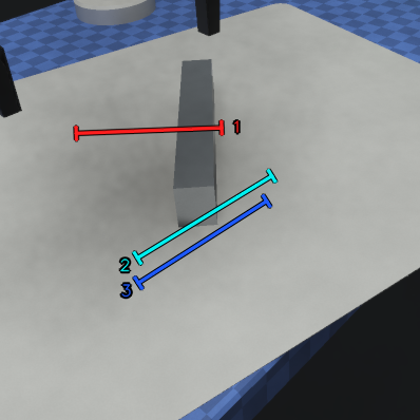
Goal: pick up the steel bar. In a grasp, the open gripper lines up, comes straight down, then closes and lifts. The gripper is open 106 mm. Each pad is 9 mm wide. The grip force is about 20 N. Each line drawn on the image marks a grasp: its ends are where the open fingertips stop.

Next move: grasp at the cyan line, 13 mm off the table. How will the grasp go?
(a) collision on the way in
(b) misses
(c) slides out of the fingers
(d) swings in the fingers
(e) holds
c
